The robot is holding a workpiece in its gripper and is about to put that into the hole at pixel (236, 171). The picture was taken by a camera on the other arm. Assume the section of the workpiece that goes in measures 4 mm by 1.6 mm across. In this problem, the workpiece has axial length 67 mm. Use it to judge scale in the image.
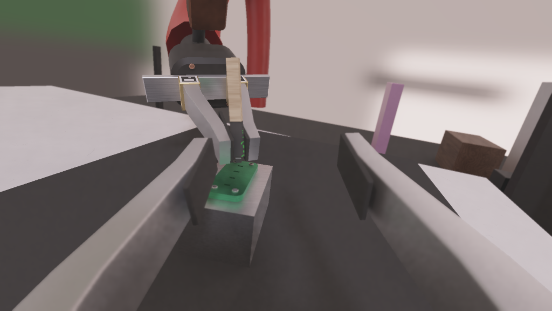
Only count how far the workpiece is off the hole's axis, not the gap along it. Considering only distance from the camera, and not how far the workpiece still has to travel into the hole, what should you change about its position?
Move it farther from the camera
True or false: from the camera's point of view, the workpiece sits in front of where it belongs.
True
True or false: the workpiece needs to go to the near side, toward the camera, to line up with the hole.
False
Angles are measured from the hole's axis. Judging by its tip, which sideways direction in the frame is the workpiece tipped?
Right
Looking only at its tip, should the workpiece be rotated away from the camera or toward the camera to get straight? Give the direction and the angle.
Away from the camera, 2°
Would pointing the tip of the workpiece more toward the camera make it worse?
Yes
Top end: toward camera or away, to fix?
toward
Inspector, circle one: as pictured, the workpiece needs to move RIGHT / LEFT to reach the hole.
Left
